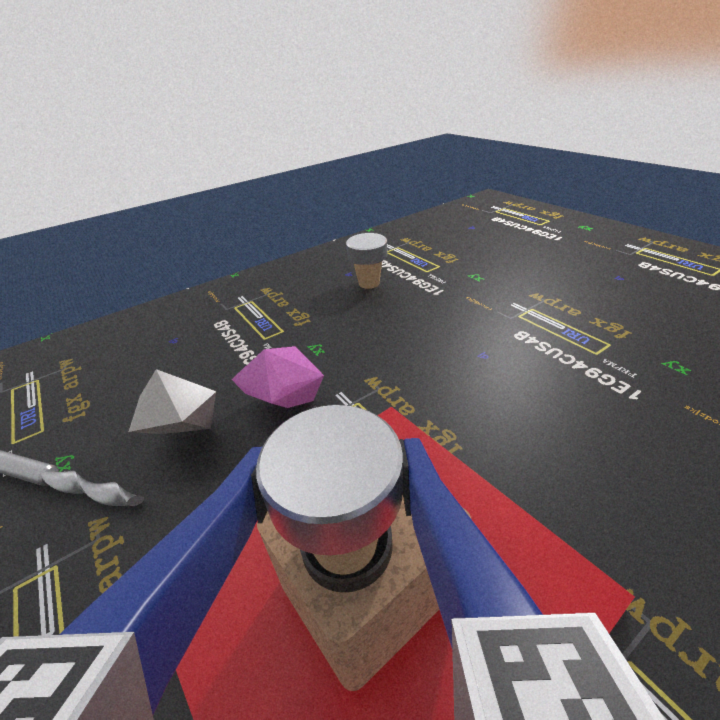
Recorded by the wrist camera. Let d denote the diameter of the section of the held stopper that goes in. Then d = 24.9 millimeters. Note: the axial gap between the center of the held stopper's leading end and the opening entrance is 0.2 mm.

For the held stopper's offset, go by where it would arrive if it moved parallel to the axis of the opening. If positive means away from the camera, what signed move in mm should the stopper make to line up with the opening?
+2.4 mm

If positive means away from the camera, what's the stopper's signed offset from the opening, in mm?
-2.4 mm

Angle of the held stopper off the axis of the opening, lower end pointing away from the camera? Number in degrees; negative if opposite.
0.1

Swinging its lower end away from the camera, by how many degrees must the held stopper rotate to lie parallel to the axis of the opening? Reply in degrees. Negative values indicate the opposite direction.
-0.1

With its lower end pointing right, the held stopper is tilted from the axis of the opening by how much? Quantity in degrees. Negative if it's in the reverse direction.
0.0
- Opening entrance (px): [345, 535]
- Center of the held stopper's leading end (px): [345, 542]
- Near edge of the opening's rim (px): [353, 577]
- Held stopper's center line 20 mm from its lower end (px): [338, 504]
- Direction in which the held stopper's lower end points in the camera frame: [0.07, 0.78, 0.62]
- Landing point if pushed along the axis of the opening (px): [345, 542]
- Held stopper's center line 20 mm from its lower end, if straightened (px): [338, 504]
